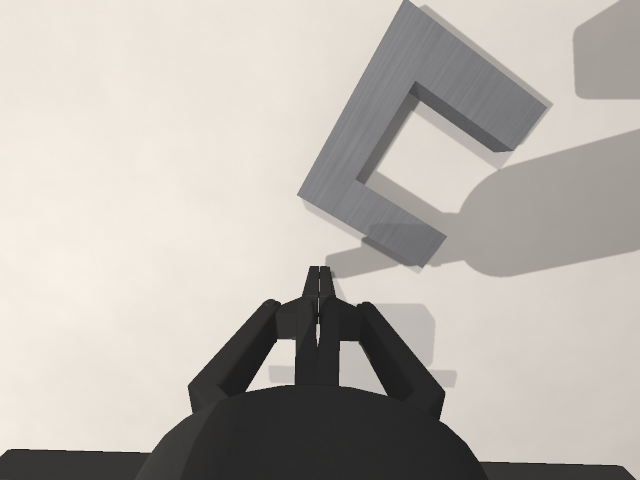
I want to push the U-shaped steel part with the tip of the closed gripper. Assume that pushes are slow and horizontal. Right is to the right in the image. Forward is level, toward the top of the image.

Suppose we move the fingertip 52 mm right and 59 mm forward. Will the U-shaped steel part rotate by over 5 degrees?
Yes.

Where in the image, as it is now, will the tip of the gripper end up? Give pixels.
(413, 181)

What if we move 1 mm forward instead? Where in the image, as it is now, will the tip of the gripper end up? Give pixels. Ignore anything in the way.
(319, 276)

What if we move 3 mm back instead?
(319, 282)
